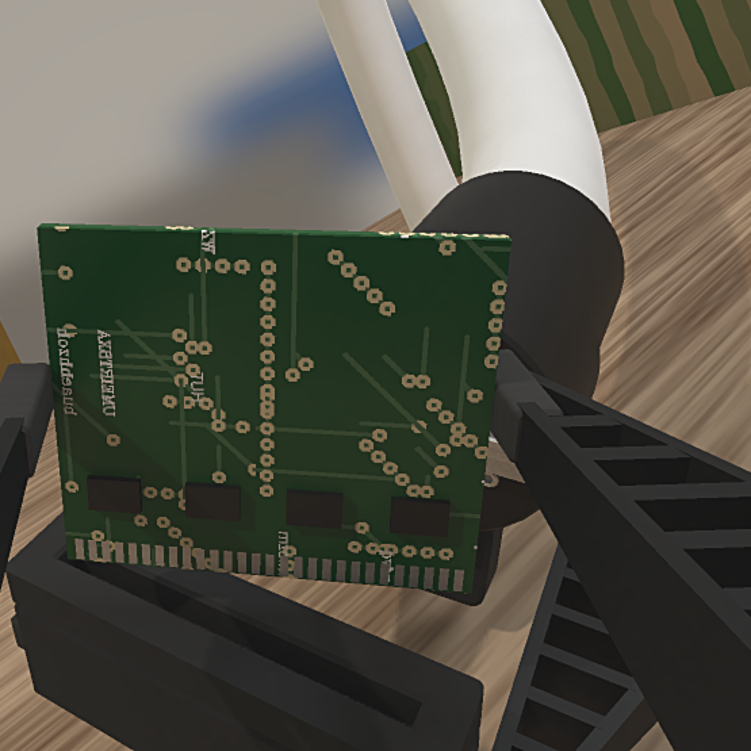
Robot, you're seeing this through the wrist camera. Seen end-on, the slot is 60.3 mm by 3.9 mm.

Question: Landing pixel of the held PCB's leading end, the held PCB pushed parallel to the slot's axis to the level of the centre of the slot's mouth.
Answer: (265, 609)
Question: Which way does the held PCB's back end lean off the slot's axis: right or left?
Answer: Right
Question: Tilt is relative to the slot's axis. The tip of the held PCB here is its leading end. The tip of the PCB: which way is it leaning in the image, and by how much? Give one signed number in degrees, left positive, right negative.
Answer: 4°
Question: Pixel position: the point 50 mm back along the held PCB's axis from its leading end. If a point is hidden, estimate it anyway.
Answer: (264, 245)
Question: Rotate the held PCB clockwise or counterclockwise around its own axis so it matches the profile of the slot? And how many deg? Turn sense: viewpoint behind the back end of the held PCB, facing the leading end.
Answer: Clockwise, 25°
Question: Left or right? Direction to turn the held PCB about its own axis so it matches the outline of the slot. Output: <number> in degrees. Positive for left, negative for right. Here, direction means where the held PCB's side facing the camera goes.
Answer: 25
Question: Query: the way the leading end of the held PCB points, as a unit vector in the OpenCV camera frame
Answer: [0.02, 0.94, 0.34]
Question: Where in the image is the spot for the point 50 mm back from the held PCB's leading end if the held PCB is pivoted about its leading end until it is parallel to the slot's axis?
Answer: (242, 259)
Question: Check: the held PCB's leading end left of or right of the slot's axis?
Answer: Right
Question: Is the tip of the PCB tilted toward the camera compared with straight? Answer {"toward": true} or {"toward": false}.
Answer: {"toward": true}
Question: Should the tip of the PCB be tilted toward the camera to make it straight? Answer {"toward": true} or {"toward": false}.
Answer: {"toward": false}
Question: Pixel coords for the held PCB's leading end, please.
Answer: (263, 572)
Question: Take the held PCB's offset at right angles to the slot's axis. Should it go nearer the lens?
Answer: Yes
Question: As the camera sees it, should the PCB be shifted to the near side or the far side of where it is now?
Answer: the near side
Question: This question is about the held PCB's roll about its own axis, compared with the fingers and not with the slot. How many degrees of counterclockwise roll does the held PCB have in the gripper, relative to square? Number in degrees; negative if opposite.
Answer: -10
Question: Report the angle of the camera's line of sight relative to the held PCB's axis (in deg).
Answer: 50°
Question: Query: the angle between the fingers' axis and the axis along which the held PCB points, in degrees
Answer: 90°
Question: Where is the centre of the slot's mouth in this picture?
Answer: (218, 619)
